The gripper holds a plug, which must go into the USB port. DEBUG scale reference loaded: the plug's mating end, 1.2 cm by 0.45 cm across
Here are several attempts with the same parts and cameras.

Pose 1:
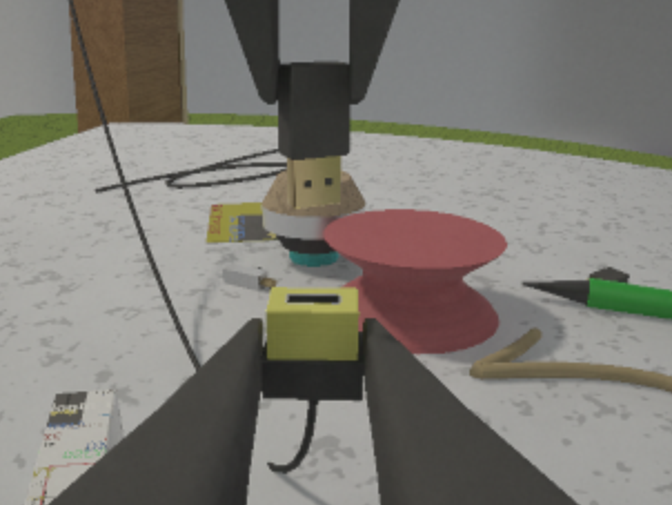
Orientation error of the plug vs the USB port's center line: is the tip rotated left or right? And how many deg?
0 degrees

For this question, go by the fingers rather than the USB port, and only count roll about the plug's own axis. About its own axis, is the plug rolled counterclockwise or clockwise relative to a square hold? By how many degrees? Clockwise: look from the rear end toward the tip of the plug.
Counterclockwise, 28 degrees

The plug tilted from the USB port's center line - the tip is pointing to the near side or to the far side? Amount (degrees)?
0 degrees

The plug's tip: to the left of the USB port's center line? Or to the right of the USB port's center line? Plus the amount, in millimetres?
Right, 0.2 mm

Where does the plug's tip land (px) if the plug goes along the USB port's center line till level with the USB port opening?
(314, 295)

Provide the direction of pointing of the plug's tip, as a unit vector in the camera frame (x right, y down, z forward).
[0.00, 0.87, 0.48]

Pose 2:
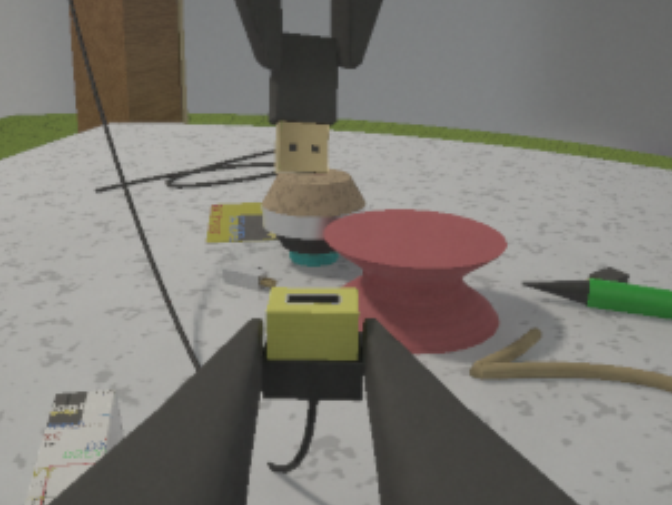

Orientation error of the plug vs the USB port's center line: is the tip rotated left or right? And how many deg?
Left, 2 degrees

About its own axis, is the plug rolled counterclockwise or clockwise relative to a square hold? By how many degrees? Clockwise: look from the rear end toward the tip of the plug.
Counterclockwise, 1 degree

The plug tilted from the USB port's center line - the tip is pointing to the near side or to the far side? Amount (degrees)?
Near side, 21 degrees

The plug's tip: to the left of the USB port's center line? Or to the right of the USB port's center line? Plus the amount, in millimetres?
Left, 2.8 mm

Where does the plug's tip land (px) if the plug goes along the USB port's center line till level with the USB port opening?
(302, 292)

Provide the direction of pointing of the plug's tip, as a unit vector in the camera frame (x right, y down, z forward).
[-0.02, 0.99, 0.13]

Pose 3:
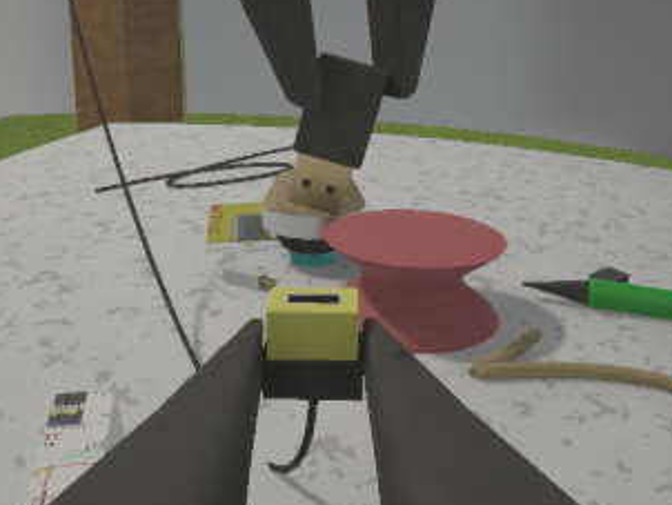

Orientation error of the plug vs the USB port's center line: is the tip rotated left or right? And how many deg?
Left, 15 degrees

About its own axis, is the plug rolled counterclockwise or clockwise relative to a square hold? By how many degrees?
Clockwise, 26 degrees

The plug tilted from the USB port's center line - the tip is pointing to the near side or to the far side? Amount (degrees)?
Far side, 2 degrees

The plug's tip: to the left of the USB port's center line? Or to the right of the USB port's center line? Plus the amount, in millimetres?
Left, 0.1 mm

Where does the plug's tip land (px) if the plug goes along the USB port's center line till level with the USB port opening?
(313, 315)

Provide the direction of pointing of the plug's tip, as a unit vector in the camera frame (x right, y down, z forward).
[-0.26, 0.83, 0.50]

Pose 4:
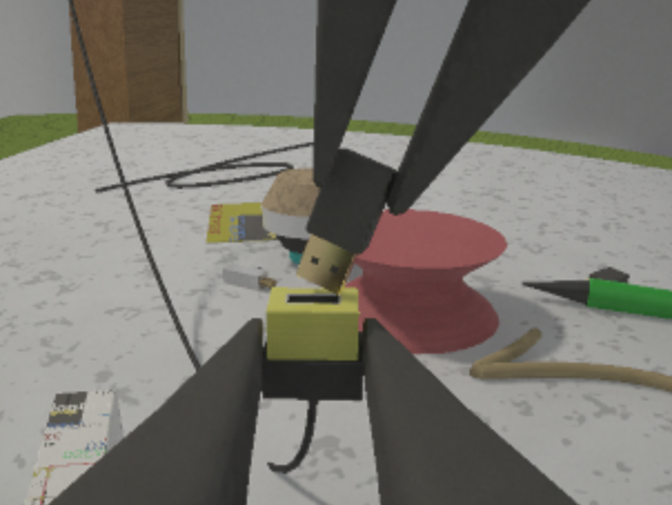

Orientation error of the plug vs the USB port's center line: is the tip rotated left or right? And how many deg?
Left, 20 degrees

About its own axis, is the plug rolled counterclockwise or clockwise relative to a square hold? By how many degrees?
Clockwise, 17 degrees

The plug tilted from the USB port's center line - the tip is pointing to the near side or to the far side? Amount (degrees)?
0 degrees

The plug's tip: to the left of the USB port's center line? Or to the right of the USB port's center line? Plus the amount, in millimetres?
Right, 1.5 mm

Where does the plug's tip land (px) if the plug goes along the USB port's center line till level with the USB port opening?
(319, 292)

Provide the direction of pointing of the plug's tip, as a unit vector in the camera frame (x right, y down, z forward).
[-0.34, 0.82, 0.46]

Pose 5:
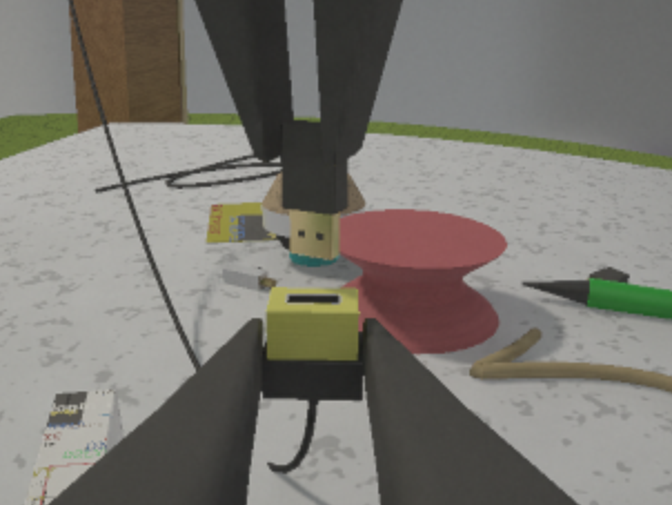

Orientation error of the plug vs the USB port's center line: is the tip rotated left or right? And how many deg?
0 degrees

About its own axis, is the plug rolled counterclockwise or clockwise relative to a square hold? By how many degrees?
0 degrees

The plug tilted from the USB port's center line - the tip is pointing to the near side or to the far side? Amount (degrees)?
Near side, 2 degrees

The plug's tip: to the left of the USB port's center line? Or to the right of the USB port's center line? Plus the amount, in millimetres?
Right, 0.3 mm

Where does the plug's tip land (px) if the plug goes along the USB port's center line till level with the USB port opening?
(314, 284)

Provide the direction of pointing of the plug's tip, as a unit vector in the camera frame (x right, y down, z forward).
[0.00, 0.89, 0.45]

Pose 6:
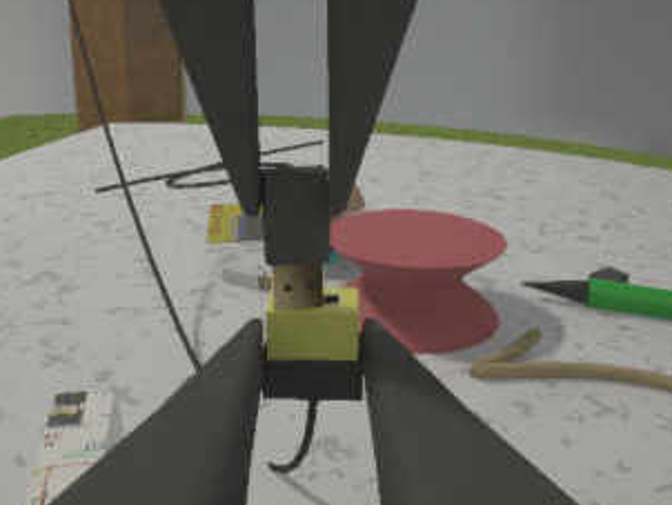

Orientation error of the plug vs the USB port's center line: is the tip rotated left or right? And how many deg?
Right, 1 degree

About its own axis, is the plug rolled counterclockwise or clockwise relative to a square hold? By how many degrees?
Counterclockwise, 8 degrees

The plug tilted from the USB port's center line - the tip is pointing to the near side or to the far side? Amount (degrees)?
0 degrees

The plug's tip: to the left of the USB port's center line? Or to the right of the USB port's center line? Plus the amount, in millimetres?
Left, 3.7 mm

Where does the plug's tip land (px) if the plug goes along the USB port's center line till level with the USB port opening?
(298, 306)

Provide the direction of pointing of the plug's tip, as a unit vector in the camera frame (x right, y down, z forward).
[0.02, 0.87, 0.48]
